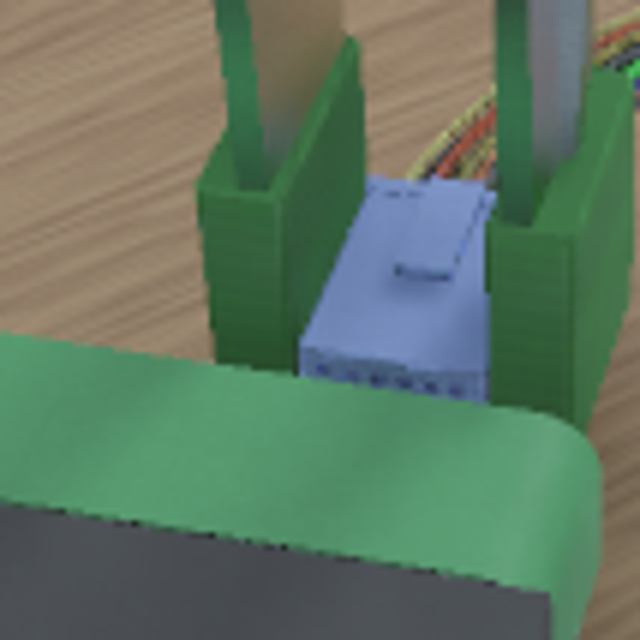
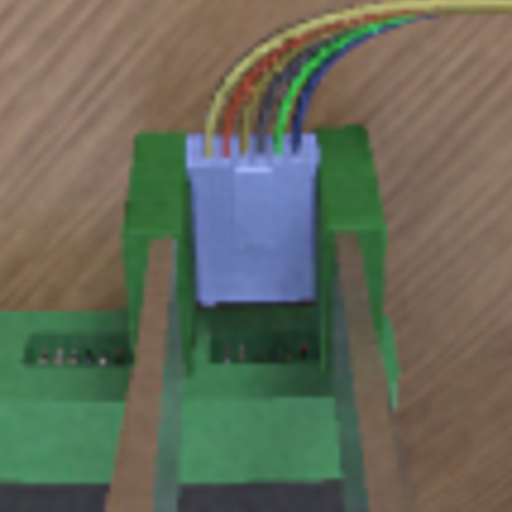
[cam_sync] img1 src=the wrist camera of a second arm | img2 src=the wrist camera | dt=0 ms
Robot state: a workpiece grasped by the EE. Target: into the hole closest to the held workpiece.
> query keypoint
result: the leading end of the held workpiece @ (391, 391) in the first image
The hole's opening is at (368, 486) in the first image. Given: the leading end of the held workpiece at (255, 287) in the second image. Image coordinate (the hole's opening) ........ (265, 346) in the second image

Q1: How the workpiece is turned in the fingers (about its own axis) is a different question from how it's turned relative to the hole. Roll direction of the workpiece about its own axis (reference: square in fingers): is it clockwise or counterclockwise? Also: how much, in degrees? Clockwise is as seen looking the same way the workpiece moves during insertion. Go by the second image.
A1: 0°
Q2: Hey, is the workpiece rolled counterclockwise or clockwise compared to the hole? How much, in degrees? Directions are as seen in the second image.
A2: 0°
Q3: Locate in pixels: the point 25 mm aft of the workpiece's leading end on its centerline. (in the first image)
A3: (459, 224)
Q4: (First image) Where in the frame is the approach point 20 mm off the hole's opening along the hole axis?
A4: (426, 340)
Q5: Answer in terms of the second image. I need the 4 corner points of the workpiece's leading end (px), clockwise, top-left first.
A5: (198, 274), (311, 270), (314, 300), (197, 304)
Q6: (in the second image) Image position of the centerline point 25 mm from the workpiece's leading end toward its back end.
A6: (251, 153)
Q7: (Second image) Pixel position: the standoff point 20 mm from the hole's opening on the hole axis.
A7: (263, 249)
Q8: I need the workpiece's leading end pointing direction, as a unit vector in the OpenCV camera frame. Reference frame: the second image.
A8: [0.04, 0.89, 0.46]
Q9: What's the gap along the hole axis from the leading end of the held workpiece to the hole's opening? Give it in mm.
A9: 12.5 mm
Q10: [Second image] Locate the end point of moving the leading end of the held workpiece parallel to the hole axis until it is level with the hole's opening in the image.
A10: (257, 346)
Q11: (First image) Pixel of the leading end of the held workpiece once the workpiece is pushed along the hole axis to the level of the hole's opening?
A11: (354, 484)
